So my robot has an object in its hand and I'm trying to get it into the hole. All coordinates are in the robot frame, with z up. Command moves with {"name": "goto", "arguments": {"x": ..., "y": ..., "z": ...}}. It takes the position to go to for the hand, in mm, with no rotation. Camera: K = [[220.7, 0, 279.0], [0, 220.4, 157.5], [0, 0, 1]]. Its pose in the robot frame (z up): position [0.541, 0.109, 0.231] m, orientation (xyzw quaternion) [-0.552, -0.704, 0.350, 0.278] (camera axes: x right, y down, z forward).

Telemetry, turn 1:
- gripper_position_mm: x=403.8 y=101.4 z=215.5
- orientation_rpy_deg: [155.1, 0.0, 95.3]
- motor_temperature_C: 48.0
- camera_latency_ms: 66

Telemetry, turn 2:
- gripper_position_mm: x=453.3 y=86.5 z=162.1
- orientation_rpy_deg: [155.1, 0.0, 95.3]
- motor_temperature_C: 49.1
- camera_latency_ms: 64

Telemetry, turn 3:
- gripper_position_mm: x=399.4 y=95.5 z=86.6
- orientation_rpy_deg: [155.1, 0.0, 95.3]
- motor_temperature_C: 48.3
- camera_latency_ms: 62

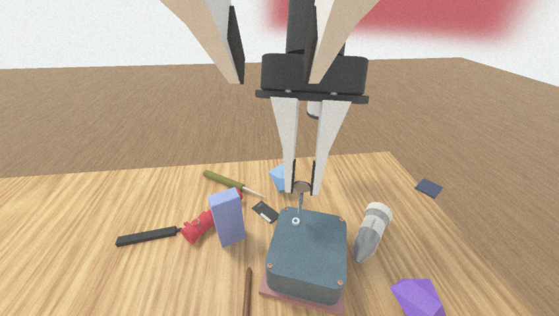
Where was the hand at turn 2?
x=453.3 y=86.5 z=162.1

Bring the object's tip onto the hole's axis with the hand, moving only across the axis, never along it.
{"name": "goto", "arguments": {"x": 400.5, "y": 92.4, "z": 86.6}}
